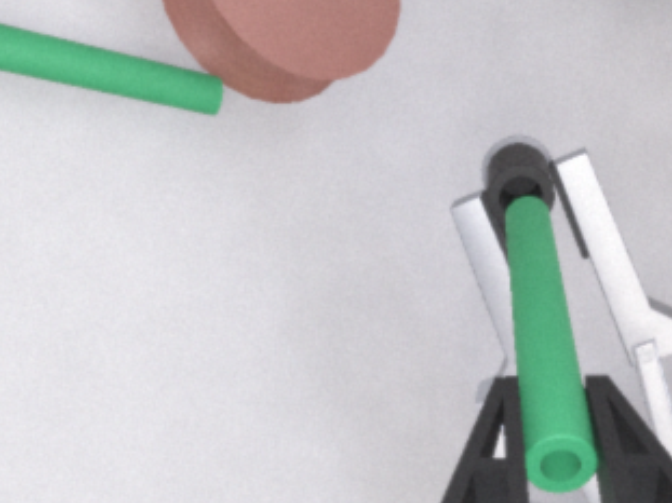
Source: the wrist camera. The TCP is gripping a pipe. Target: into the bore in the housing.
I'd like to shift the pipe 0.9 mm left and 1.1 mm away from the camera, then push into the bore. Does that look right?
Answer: No. That move goes the wrong way. Swing the pipe's rear end 3 deg toward the camera, pivoting on its leading end. Move the pipe 0.9 mm left and 1.1 mm toward the camera. Then push it straight in.

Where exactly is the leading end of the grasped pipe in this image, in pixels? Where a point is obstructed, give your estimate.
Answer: (527, 218)

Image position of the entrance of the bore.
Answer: (521, 197)

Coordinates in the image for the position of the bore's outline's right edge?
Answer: (543, 194)

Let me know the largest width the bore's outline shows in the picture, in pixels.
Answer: 45 px

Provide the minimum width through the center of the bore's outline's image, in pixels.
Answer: 43 px

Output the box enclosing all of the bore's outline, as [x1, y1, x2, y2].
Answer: [499, 175, 543, 218]

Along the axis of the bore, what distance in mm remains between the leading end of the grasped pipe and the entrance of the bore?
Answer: 12.7 mm

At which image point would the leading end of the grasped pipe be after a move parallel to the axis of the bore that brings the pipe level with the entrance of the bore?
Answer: (525, 201)
